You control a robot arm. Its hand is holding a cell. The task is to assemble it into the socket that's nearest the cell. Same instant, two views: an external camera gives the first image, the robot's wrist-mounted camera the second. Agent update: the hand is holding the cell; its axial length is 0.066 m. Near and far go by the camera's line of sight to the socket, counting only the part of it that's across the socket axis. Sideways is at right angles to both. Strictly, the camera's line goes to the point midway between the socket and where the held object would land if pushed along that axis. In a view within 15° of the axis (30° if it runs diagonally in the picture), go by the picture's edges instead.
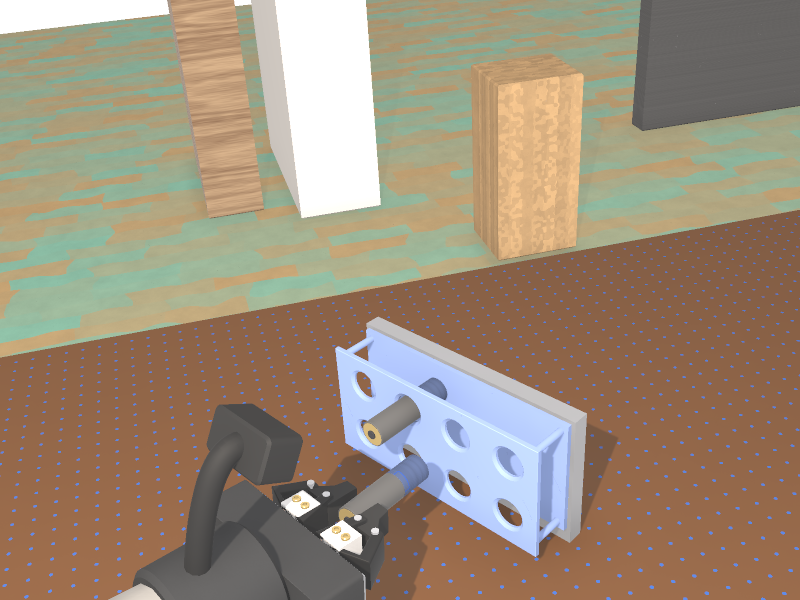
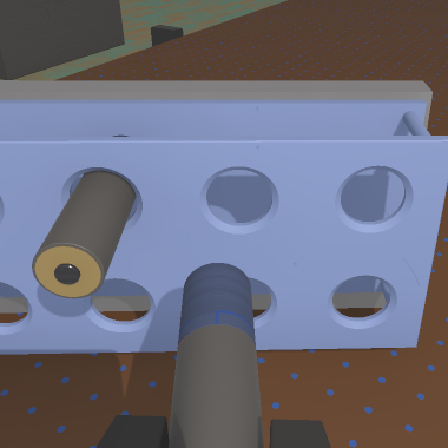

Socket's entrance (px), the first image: (455, 435)
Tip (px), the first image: (418, 466)
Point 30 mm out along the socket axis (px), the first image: (424, 458)
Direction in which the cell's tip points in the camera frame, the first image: [0.65, -0.37, 0.66]
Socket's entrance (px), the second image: (239, 201)
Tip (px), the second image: (217, 289)
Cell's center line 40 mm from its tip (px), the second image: (216, 413)
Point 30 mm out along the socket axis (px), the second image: (236, 261)
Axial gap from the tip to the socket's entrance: 30.6 mm
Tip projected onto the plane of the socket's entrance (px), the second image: (223, 225)
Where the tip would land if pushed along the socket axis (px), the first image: (449, 443)
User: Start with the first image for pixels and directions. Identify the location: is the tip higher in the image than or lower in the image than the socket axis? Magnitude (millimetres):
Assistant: Lower, 1.7 mm
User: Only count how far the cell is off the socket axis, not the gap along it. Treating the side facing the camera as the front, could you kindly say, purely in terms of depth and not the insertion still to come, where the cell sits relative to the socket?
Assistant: Behind it
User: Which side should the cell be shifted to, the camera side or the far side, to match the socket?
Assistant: The camera side, 10.4 mm.
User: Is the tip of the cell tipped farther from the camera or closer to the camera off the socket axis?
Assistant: Farther
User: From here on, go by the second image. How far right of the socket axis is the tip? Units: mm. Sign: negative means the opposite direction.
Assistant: -4.5
